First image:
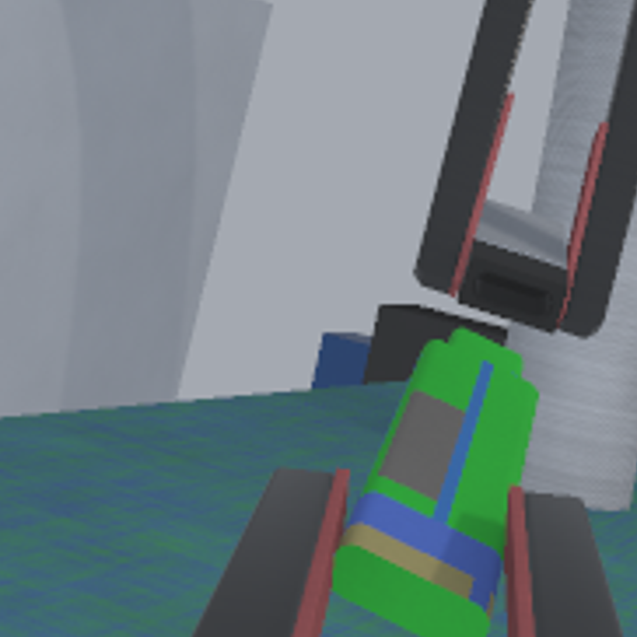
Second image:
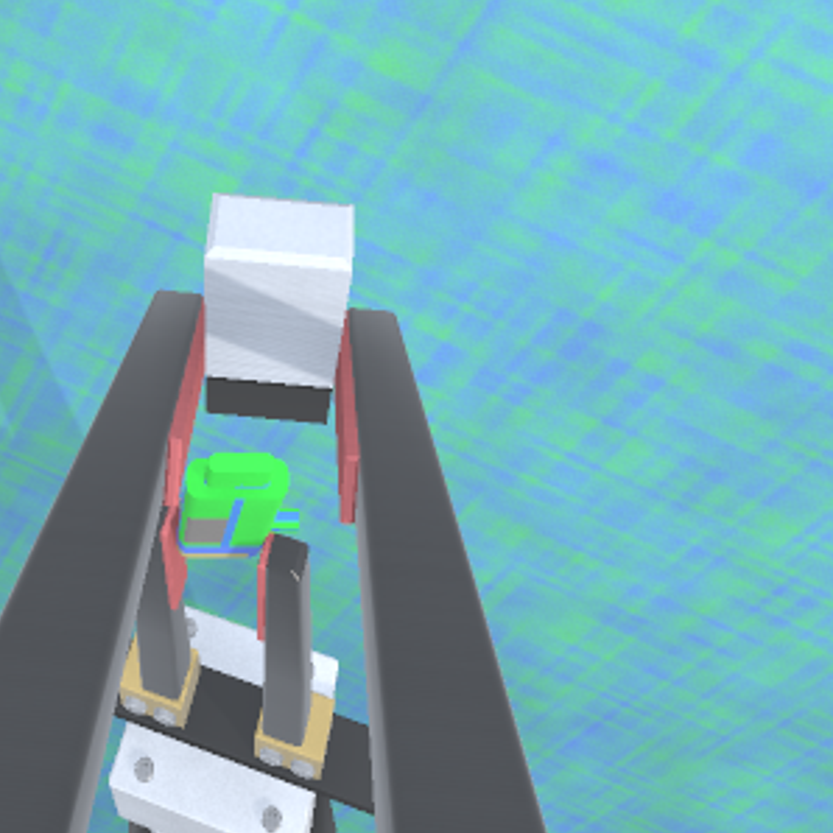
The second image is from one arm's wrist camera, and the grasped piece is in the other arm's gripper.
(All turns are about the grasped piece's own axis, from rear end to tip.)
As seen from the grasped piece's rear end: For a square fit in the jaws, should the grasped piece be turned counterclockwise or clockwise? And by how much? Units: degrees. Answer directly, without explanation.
Counterclockwise, 18 degrees
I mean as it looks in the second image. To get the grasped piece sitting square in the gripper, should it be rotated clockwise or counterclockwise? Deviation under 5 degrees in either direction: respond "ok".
Clockwise
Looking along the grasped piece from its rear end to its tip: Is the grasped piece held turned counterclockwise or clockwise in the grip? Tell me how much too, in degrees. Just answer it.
Clockwise, 18 degrees
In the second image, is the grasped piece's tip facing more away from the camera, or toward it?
Toward
